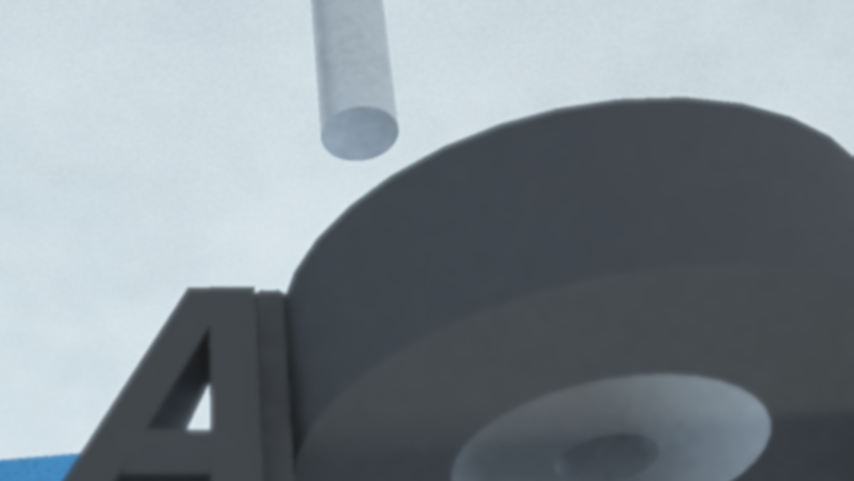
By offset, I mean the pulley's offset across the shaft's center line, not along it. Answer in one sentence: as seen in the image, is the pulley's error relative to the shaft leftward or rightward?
Its error is rightward.
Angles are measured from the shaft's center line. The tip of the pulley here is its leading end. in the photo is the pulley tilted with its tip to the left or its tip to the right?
left
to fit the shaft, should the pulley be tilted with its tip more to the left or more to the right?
right
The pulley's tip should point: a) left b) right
b
